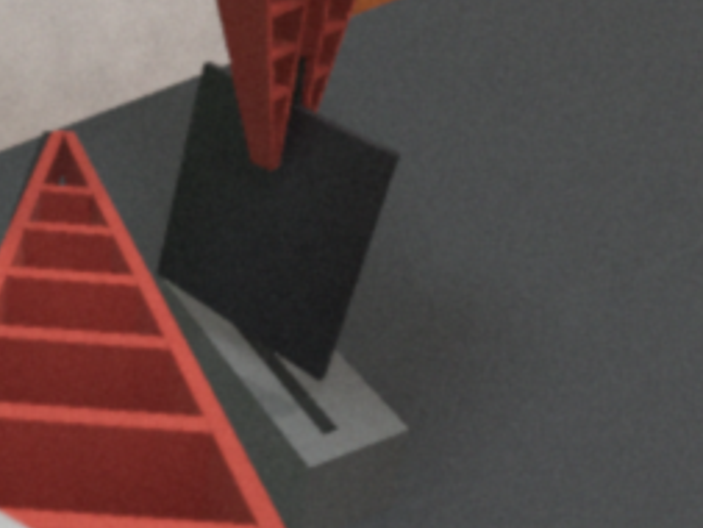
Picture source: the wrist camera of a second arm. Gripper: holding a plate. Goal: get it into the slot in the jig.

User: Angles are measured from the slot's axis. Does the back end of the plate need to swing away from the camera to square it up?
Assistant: No

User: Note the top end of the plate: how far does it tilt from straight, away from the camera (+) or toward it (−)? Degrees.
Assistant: 5°

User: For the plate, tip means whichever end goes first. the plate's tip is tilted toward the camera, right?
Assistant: yes

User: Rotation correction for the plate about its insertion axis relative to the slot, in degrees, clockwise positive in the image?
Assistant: +23

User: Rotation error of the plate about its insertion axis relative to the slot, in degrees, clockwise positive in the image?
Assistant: -23

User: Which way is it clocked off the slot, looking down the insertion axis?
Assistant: Counterclockwise

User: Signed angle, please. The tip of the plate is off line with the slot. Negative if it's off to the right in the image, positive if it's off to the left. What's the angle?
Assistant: 9°

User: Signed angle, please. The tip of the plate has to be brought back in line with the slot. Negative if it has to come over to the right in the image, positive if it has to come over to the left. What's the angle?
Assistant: -9°

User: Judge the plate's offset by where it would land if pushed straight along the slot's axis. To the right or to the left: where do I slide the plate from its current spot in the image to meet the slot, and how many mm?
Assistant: To the right, 10 mm
